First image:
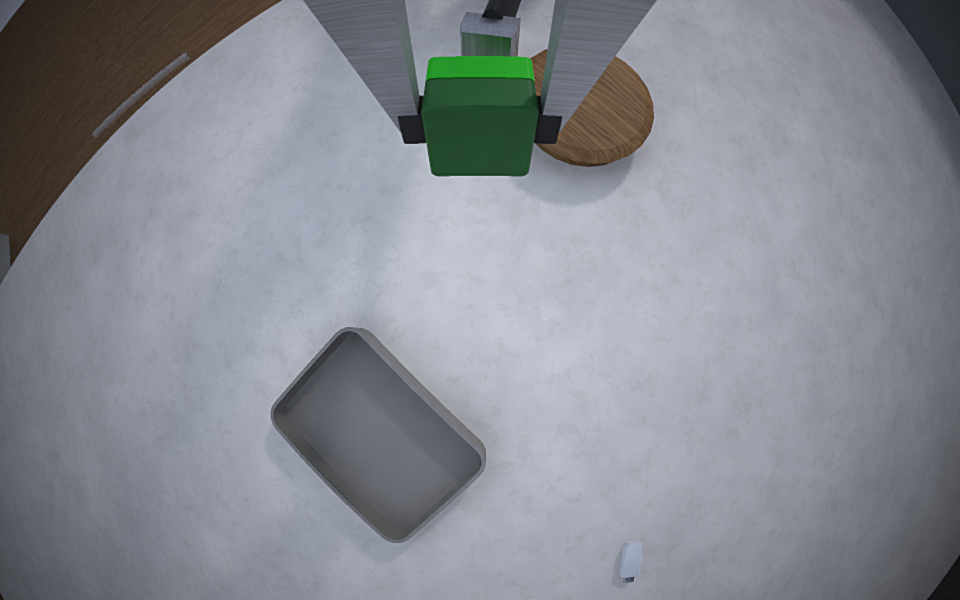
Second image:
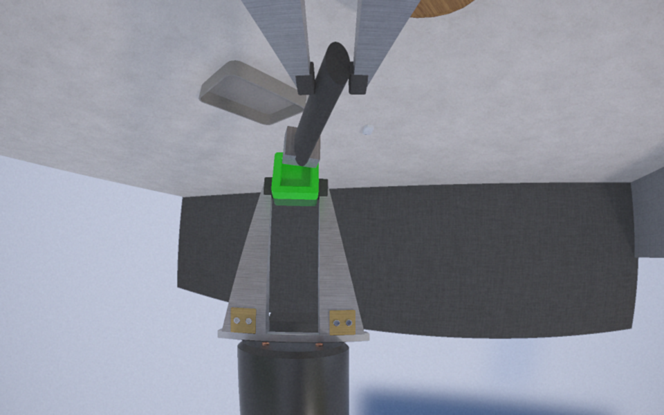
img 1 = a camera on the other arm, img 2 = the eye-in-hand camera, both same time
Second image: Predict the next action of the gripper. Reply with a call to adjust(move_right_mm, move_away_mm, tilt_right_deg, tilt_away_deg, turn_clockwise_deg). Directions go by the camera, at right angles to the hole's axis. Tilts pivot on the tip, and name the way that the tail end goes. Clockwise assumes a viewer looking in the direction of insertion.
adjust(-2.3, 0.1, -12, 1, 0)
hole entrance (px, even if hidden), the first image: (480, 93)
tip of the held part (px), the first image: (486, 53)
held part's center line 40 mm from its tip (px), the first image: (504, 5)
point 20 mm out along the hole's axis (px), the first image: (480, 59)
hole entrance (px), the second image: (295, 171)
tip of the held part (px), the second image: (298, 153)
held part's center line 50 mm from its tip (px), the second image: (320, 100)
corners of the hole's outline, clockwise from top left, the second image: (281, 158), (311, 159), (310, 185), (279, 184)
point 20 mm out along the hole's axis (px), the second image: (295, 156)
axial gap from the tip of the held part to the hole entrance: 23.8 mm
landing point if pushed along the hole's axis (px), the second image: (299, 171)
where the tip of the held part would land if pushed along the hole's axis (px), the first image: (486, 93)
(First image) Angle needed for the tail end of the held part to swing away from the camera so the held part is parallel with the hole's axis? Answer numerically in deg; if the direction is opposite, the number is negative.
0
